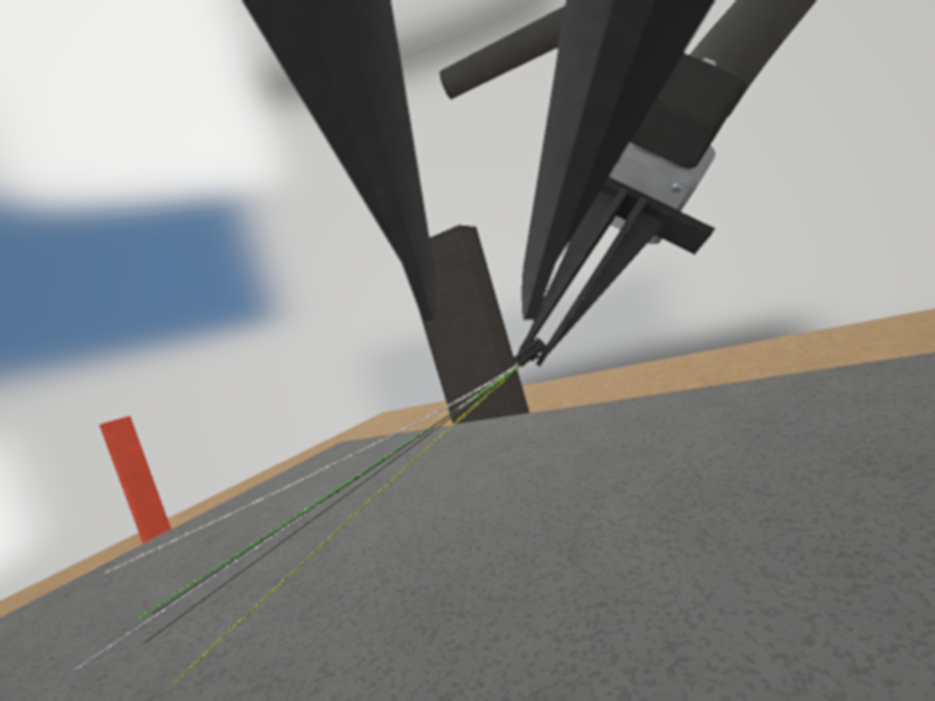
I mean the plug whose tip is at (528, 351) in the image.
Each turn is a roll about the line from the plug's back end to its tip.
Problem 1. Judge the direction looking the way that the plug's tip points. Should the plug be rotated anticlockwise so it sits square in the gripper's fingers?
No
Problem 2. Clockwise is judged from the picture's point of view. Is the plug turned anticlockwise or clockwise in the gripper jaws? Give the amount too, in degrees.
19° clockwise
